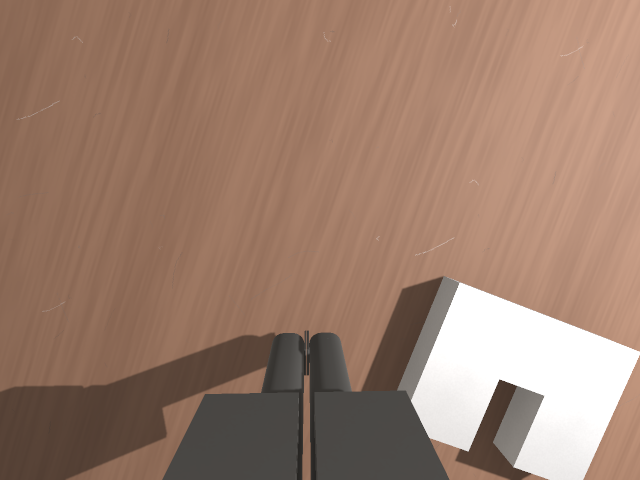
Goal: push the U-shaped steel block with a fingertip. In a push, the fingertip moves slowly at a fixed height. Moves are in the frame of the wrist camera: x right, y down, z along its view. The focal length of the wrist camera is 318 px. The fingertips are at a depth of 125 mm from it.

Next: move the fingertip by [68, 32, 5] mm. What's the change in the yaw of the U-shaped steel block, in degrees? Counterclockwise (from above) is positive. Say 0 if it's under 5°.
26

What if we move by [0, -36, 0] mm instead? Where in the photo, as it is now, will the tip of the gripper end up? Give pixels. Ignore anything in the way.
[306, 251]

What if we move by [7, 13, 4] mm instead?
[324, 370]
